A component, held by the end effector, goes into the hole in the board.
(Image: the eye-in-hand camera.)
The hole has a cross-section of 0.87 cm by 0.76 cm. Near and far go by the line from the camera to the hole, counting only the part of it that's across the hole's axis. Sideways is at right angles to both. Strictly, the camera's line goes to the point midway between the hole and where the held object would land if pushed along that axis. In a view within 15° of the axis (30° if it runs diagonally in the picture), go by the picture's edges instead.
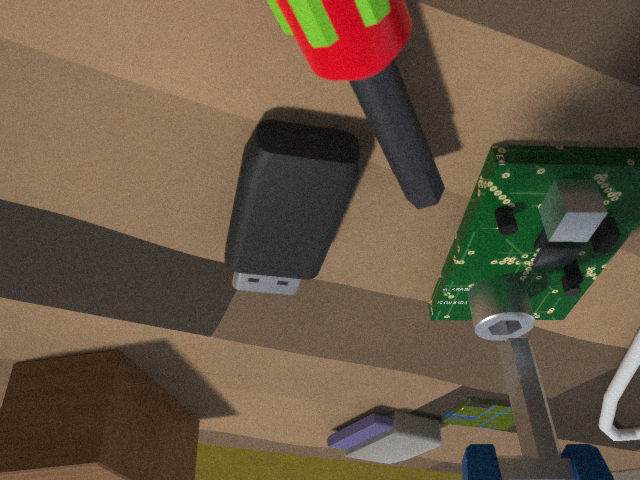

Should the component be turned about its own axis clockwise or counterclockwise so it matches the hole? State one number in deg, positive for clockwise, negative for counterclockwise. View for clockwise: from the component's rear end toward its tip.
+3
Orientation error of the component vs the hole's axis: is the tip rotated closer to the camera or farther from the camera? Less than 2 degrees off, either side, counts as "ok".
Farther
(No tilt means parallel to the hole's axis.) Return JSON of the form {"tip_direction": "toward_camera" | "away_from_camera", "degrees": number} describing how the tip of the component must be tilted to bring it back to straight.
{"tip_direction": "toward_camera", "degrees": 6}
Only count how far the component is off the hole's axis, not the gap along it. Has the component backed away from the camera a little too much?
No
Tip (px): [514, 344]
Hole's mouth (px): [505, 327]
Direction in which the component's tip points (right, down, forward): [0.00, -0.74, 0.67]
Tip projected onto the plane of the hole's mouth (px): [506, 313]
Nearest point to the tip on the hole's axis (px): [512, 357]
